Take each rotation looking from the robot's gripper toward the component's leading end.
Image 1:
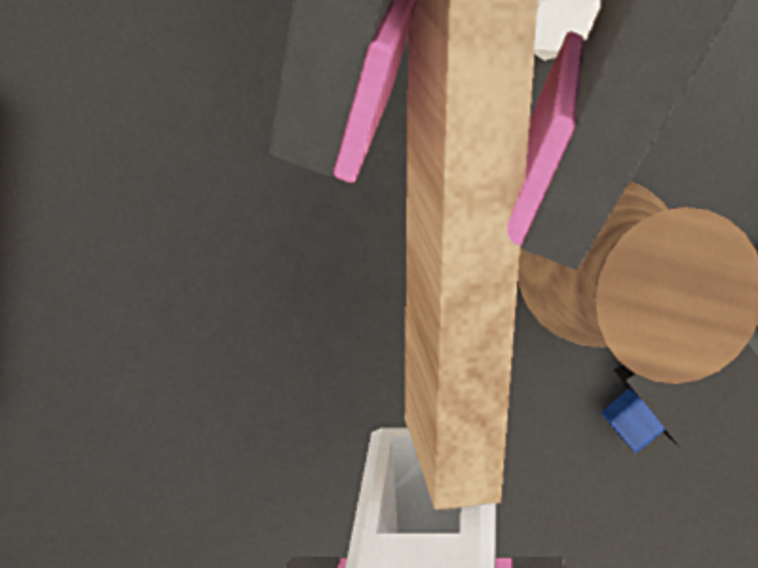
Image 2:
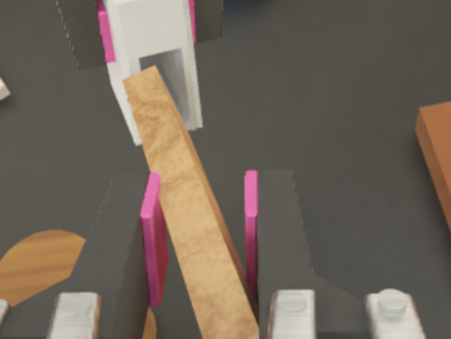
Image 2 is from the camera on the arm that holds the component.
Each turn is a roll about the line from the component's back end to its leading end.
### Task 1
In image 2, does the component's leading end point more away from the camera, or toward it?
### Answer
Away

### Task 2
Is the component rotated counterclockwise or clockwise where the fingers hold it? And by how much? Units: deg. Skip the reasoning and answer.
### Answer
Counterclockwise, 17 degrees

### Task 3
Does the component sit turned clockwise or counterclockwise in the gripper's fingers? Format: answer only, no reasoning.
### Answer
Counterclockwise
